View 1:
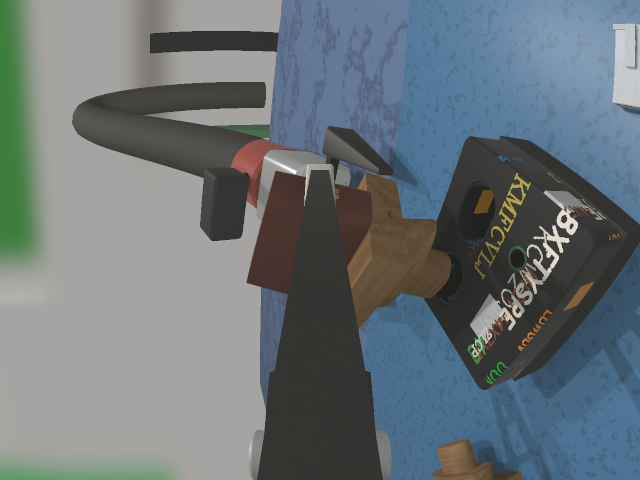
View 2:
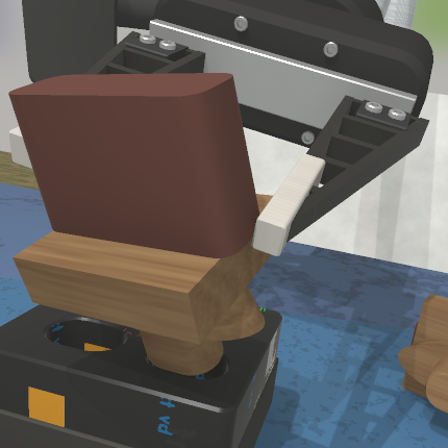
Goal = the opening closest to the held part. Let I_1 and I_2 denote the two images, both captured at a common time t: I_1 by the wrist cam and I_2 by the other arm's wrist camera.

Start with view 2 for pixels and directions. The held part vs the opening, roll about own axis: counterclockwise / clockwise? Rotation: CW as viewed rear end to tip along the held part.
clockwise

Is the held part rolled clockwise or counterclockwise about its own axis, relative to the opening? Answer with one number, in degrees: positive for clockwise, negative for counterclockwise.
11
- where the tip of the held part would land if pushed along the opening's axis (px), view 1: (442, 275)
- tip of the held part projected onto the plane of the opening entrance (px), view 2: (185, 362)

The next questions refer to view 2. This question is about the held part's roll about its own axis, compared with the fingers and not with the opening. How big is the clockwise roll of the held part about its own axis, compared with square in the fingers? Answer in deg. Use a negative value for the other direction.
6

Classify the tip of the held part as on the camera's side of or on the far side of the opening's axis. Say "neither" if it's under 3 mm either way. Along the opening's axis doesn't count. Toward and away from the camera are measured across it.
neither

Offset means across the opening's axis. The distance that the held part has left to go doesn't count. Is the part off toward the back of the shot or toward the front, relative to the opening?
Toward the front

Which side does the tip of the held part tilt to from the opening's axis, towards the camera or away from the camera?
away

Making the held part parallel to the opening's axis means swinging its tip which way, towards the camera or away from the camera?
towards
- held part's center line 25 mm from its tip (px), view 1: (380, 262)
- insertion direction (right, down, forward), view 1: [0.95, -0.07, 0.30]
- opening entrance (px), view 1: (445, 278)
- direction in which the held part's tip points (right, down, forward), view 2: [0.11, 0.84, 0.53]

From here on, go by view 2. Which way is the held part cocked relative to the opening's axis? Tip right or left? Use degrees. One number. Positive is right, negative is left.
15

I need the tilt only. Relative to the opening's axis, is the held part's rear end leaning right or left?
left
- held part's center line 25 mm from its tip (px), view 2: (166, 277)
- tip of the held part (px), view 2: (185, 353)
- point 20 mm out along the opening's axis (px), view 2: (194, 292)
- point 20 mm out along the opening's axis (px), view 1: (403, 285)
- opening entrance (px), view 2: (187, 358)
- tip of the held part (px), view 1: (436, 275)
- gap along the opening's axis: 2.9 mm

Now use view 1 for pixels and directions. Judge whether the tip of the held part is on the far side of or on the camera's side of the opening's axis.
far side

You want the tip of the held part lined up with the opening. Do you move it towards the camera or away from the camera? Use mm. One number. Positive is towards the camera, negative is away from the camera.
1.6
